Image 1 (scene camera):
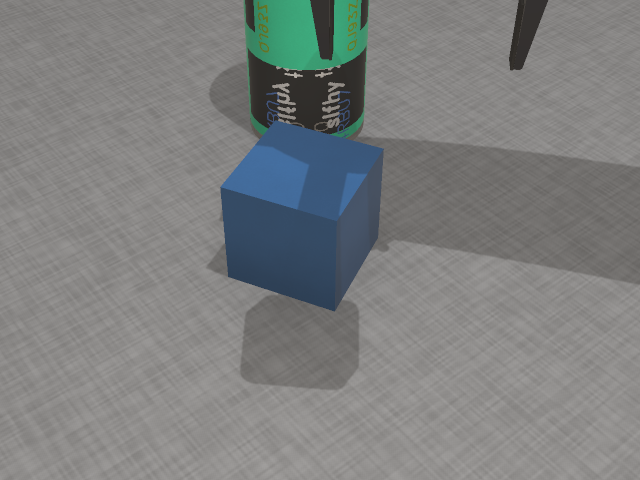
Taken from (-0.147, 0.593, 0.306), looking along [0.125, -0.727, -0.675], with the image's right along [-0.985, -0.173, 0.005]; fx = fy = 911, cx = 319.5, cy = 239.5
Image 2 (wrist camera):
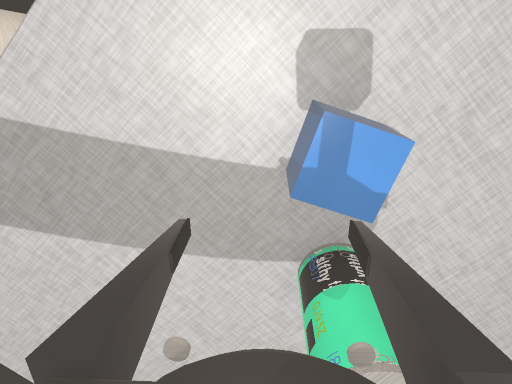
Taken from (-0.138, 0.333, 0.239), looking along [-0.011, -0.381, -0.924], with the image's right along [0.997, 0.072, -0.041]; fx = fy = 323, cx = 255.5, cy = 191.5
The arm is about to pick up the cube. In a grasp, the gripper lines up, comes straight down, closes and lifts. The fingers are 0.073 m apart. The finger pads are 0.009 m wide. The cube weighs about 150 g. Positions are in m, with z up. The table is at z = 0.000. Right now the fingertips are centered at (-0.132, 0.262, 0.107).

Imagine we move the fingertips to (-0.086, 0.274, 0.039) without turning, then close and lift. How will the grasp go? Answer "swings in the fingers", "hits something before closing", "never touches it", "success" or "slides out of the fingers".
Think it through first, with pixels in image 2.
Open fingertips: (286, 165) and (401, 165)
Their height above the table: 0.039 m
Way in: clear.
The fingers overlap it by 0.016 m from their tips.
Width at the pads: 0.060 m
Once gripped, the pads press on it about 20° from head-on.
Weight: about 150 g
Center of mass: (340, 157), 0.002 m horizontally from the middle of where it's gripped
The pads can hold that.
Answer: success

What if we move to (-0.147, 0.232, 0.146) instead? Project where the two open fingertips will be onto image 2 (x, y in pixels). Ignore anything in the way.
(129, 337) and (317, 342)

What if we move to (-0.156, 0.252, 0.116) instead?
(133, 250) and (295, 252)

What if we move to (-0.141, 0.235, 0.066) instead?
(191, 232) and (310, 233)

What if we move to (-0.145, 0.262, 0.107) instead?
(162, 223) and (319, 226)
